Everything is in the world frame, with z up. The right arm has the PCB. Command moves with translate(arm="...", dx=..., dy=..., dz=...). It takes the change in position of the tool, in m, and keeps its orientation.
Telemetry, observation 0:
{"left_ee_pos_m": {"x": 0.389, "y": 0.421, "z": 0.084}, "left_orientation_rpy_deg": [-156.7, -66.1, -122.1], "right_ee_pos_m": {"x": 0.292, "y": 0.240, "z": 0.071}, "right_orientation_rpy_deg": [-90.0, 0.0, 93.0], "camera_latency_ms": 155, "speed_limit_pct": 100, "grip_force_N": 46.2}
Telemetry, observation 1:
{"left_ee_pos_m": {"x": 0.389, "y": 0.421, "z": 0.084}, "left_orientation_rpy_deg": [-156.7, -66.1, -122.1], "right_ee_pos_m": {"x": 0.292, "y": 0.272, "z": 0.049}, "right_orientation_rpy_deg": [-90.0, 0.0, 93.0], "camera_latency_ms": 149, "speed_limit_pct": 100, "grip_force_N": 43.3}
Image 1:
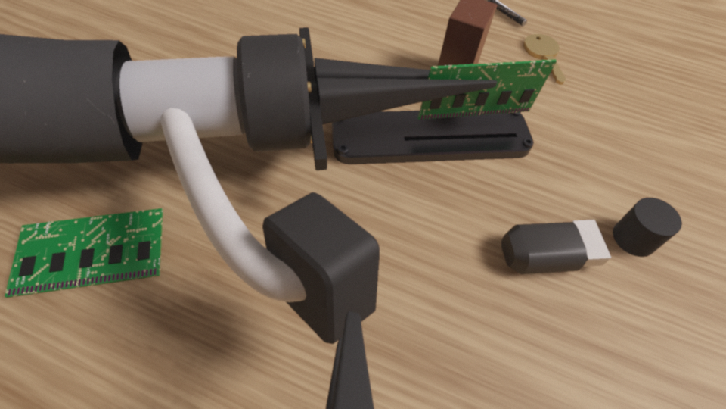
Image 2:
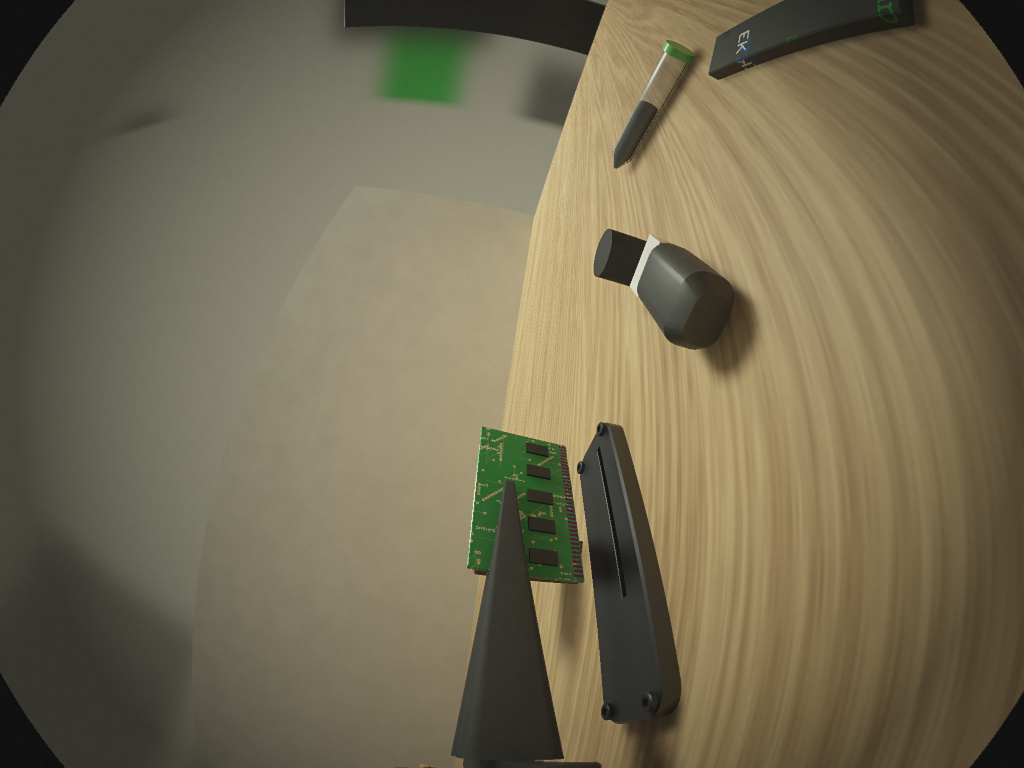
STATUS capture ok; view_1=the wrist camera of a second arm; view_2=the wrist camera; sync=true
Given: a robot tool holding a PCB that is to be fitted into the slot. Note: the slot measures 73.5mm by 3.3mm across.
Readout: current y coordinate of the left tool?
0.421
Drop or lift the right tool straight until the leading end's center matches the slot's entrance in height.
translate(arm="right", dx=0.000, dy=0.000, dz=-0.013)
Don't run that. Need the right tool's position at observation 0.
{"x": 0.292, "y": 0.240, "z": 0.071}
